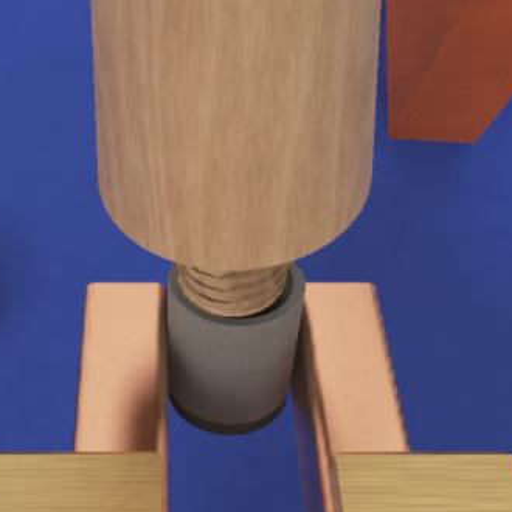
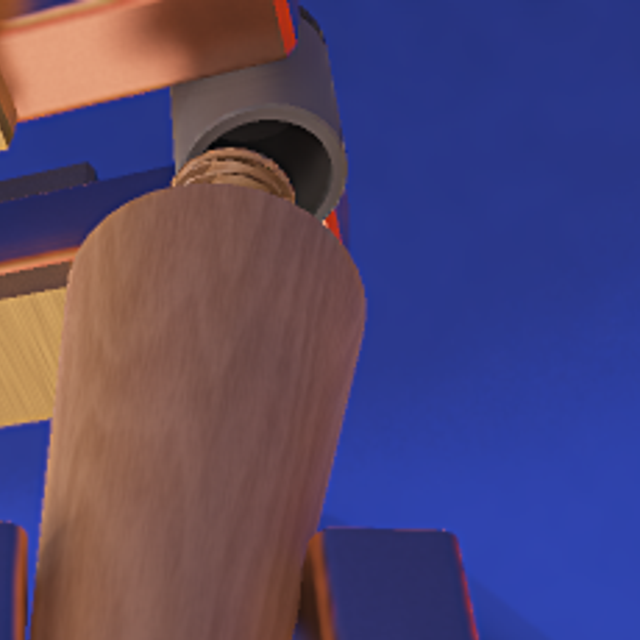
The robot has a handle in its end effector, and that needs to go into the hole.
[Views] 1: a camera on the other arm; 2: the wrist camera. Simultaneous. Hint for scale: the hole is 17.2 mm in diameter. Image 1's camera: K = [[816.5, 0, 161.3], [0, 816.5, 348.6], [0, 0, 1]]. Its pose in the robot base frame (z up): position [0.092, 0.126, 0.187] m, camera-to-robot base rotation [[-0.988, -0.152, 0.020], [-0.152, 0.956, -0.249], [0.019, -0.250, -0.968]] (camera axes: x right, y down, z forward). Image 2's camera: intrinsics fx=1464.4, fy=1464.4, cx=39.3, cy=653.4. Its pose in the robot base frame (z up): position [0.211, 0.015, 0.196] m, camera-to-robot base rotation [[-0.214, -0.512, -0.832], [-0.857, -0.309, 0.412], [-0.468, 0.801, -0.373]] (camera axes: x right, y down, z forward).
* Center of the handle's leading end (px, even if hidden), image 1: (232, 276)
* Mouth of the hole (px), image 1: (236, 279)
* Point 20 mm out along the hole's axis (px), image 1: (246, 167)
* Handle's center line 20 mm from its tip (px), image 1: (232, 173)
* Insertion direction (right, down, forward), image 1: [0.00, 0.69, 0.72]
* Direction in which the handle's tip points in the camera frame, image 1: [0.07, 0.57, 0.82]
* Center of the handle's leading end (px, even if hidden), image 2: (232, 202)
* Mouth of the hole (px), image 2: (261, 181)
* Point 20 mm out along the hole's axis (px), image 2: (274, 287)
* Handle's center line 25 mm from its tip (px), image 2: (209, 335)
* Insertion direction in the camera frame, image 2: [0.02, -0.80, 0.60]
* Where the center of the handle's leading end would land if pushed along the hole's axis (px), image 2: (230, 182)
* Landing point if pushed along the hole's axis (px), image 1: (230, 295)
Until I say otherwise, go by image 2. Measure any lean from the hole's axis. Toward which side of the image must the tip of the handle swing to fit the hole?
Left
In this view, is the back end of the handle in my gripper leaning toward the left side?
Yes
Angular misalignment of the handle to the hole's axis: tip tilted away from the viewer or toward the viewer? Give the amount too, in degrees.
3 deg away
